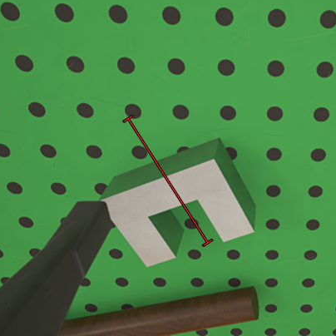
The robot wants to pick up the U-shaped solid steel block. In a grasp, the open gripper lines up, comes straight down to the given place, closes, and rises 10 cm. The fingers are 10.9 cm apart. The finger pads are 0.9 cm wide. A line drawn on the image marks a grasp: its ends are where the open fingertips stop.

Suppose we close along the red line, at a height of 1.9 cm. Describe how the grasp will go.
It's held firmly, and lifts cleanly.
